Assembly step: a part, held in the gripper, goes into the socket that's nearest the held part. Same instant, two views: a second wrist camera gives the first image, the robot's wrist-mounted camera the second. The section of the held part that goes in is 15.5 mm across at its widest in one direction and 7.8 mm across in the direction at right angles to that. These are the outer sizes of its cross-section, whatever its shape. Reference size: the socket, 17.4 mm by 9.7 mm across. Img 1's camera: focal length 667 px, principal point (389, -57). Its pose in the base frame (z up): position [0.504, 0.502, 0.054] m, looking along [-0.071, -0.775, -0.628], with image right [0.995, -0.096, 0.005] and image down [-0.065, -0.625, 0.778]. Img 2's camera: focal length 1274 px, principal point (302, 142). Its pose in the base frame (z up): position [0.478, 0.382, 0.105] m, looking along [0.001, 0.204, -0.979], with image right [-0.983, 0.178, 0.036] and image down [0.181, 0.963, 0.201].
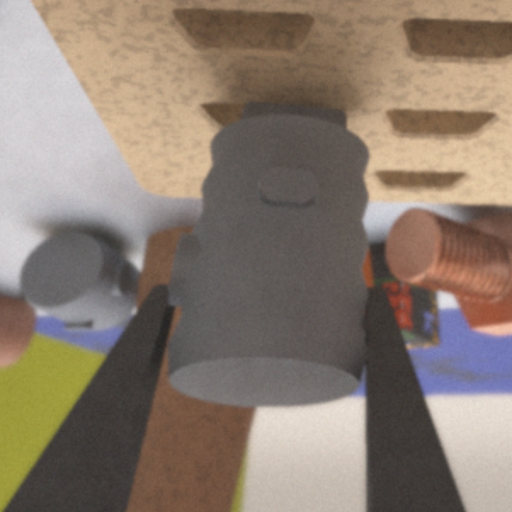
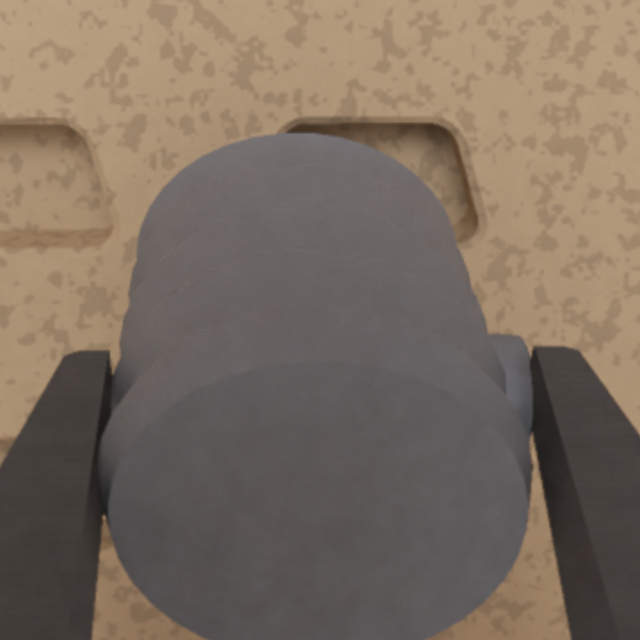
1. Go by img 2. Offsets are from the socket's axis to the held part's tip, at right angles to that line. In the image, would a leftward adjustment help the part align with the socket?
No

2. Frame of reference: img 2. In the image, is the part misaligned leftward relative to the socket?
Yes
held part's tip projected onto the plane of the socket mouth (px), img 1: (295, 112)
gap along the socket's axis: 1 mm
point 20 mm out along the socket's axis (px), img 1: (242, 256)
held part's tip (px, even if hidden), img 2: (295, 227)
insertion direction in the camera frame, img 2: [-0.04, -0.20, 0.98]

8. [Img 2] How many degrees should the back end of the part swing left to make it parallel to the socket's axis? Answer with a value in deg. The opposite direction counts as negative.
0

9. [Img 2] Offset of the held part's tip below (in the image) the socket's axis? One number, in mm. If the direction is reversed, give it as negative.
+3
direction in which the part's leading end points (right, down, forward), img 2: [-0.04, -0.36, 0.93]
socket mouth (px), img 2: (368, 186)
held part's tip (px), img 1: (294, 119)

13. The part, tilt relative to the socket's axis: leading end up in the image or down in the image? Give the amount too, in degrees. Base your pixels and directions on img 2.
up, 9°
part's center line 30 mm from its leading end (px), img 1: (270, 336)
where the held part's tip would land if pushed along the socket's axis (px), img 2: (294, 224)

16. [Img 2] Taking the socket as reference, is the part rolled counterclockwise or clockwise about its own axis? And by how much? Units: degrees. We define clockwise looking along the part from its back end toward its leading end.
clockwise, 5°
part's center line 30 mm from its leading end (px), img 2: (314, 461)
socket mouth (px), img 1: (259, 119)
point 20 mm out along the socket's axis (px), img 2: (396, 263)
